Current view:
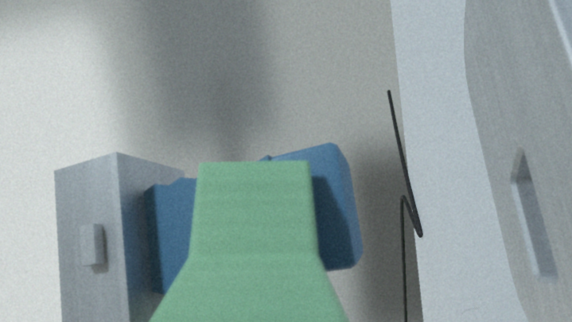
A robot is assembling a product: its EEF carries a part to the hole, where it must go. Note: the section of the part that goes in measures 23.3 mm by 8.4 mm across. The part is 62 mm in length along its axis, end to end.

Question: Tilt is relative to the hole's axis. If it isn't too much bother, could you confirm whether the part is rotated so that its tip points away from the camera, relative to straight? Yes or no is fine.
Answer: No

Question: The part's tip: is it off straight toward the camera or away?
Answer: Toward, by 14°.

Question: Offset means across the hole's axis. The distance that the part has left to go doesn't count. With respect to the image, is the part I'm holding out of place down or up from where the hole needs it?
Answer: up

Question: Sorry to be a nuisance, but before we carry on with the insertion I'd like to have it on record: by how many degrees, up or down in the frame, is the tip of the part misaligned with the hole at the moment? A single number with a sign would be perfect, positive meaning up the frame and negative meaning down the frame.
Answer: +5°

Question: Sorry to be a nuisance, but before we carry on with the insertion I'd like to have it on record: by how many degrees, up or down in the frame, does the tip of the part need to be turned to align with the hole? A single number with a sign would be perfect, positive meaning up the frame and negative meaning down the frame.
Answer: -5°

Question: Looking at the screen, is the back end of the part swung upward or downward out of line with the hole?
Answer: downward
